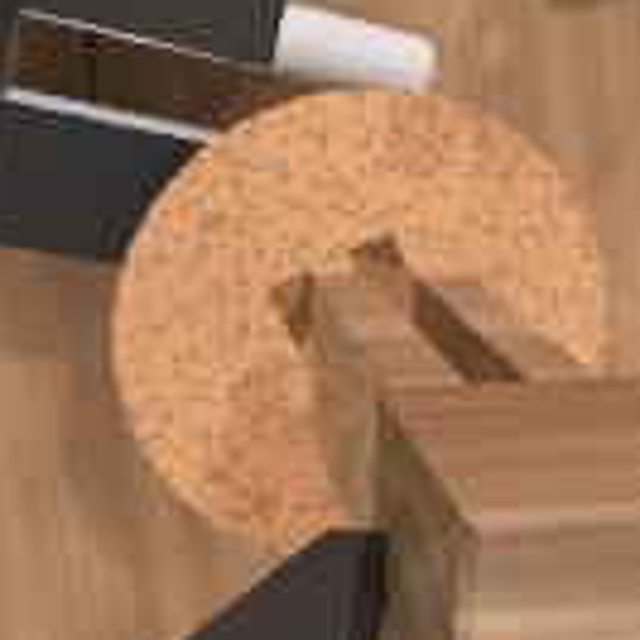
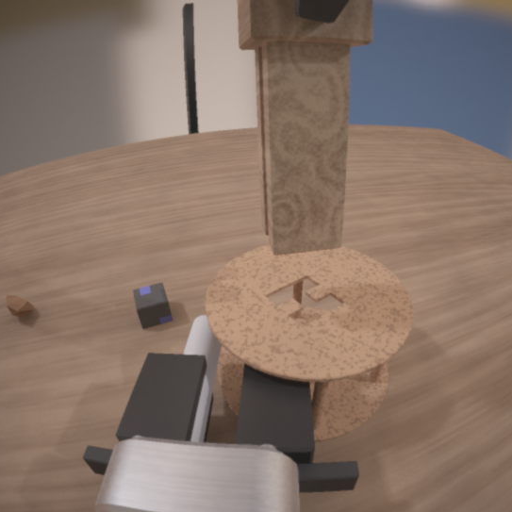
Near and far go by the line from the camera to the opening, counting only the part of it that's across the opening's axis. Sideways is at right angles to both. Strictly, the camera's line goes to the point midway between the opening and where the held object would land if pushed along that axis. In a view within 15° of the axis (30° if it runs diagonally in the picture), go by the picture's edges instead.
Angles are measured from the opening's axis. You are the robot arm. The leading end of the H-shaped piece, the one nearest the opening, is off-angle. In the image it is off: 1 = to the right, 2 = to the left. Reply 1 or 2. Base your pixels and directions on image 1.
2
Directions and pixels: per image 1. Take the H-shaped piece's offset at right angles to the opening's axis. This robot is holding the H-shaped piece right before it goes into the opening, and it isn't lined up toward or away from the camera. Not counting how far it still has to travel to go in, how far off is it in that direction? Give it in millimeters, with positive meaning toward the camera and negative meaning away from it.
+2.9 mm
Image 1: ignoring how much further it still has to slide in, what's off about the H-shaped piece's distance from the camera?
it's too close
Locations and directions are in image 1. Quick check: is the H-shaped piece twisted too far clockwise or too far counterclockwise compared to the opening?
clockwise
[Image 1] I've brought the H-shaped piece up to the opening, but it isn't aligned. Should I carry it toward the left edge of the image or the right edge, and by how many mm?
The left edge, 2.0 mm
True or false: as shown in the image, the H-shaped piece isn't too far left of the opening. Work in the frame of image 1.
True
